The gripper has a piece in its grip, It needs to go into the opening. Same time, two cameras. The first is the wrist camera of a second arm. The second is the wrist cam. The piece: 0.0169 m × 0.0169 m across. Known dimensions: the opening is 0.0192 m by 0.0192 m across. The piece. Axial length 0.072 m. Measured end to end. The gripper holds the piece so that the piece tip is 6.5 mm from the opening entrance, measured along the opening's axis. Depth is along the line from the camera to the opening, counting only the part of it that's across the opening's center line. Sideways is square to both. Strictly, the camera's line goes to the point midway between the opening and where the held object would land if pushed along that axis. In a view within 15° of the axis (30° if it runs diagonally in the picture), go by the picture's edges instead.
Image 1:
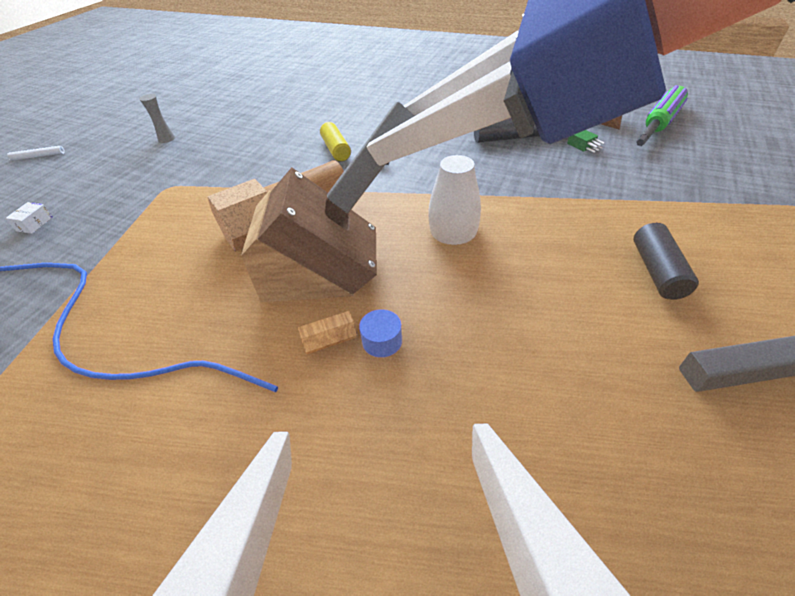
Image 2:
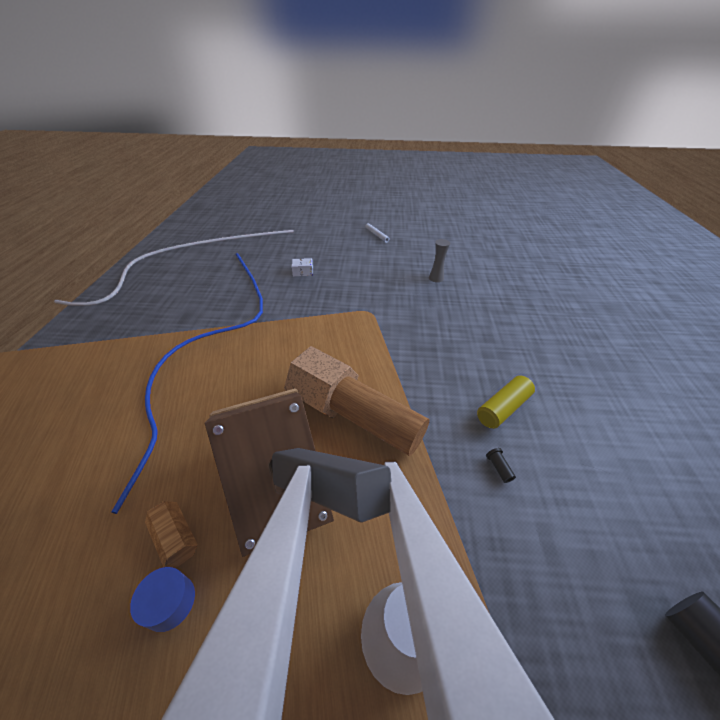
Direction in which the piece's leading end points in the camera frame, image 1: [-0.63, 0.75, 0.22]
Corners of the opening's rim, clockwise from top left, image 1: (327, 198), (349, 213), (348, 230), (325, 215)
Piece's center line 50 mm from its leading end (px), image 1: (384, 140)
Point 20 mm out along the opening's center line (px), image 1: (357, 195)

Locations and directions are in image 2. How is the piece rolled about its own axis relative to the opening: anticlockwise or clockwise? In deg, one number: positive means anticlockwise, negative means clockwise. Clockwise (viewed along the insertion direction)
-13

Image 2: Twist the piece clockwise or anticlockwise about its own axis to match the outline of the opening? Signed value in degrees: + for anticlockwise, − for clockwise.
13

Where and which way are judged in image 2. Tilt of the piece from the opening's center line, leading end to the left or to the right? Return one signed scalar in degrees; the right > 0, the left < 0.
-22

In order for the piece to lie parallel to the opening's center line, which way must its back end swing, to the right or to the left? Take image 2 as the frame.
Left
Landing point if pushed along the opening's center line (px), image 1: (331, 210)
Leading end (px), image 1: (337, 204)

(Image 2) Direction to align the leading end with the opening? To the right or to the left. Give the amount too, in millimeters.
Right, 0.3 mm

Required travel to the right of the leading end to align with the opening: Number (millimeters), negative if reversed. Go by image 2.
0.3
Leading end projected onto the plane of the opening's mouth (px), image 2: (286, 462)

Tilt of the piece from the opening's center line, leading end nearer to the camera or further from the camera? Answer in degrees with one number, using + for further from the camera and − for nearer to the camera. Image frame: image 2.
0
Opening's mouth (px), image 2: (289, 472)
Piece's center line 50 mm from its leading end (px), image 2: (340, 482)

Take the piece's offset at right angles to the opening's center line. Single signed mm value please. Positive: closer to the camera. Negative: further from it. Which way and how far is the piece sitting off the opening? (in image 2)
5.3

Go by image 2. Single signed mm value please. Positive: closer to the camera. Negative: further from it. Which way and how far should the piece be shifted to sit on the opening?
-5.3
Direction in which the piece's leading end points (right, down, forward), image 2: [-0.60, 0.11, 0.79]
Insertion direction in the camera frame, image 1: [-0.69, 0.52, 0.51]
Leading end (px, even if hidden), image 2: (287, 466)
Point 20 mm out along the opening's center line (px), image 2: (293, 484)
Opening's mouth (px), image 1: (337, 214)

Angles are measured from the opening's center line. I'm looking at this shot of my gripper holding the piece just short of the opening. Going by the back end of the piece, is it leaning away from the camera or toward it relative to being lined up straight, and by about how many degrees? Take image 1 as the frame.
Away from the camera, 20°

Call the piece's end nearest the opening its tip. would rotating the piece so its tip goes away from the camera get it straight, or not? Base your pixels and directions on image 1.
yes
